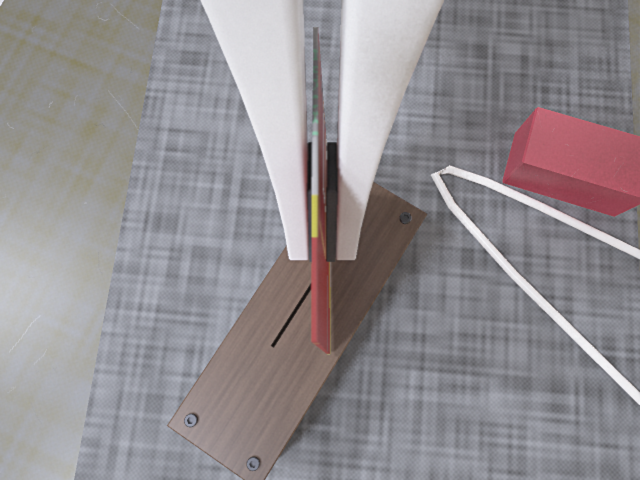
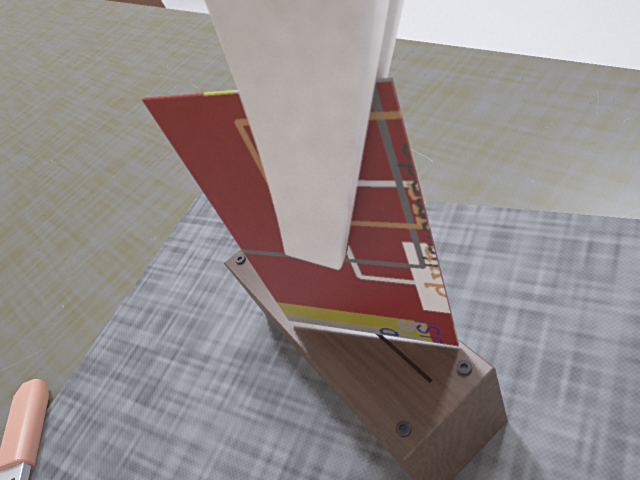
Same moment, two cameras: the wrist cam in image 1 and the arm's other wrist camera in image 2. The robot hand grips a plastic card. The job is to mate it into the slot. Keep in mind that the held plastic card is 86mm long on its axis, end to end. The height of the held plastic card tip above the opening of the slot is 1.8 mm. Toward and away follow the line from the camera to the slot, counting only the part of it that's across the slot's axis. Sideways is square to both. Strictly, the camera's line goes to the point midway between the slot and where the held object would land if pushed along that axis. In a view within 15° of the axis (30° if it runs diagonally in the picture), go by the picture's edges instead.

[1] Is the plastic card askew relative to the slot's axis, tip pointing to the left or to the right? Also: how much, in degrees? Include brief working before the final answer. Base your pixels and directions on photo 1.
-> Tip at [329, 268]
50 mm back along its center line: [323, 228]
If it were straight, that would be at [329, 233]
The difference has a component of 6.6 px to the left
At about 4.38 px/mm, that's 6.6 / 4.38 = 1.5 mm
Its top leans asin(1.5 / 50) = 2° that way, so its tip points to the right
Final answer: 2 degrees right
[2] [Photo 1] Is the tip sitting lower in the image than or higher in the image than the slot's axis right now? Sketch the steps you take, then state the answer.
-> Tip at [329, 268], slot at [318, 274]
Gap along the axis ≈ 1.8 mm
Pushed straight in, it lands at [329, 269]
Its miss has a component of 4.9 px toward the top of the picture
Scale that way ≈ 3.06 px/mm
Offset = 4.9 / 3.06 = 1.6 mm
Final answer: Higher
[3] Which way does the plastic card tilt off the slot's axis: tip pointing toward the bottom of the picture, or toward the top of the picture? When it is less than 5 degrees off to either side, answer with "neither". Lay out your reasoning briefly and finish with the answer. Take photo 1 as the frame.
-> Tip at [329, 268]
50 mm back along its center line: [323, 228]
If it were straight, that would be at [329, 233]
The difference has a component of 5.1 px toward the top of the picture
At about 4.26 px/mm, that's 5.1 / 4.26 = 1.2 mm
Its top leans asin(1.2 / 50) = 1° that way, so its tip points toward the bottom of the picture
Final answer: neither
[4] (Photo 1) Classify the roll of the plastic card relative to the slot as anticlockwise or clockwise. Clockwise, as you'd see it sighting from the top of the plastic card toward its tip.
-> Anticlockwise
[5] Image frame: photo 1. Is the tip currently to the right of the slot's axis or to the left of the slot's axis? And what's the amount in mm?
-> 3.4 mm right
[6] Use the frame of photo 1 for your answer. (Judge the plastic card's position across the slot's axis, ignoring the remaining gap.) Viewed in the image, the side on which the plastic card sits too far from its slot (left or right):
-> Right
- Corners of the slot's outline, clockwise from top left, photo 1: [359, 207], [362, 209], [275, 345], [272, 343]
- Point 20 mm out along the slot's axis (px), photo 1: [317, 264]
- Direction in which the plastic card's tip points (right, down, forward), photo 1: [0.04, 0.25, 0.97]
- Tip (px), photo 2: [367, 331]
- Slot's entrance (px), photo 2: [367, 324]
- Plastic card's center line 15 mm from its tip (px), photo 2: [354, 303]
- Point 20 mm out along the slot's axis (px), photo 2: [347, 288]
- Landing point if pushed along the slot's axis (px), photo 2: [369, 334]
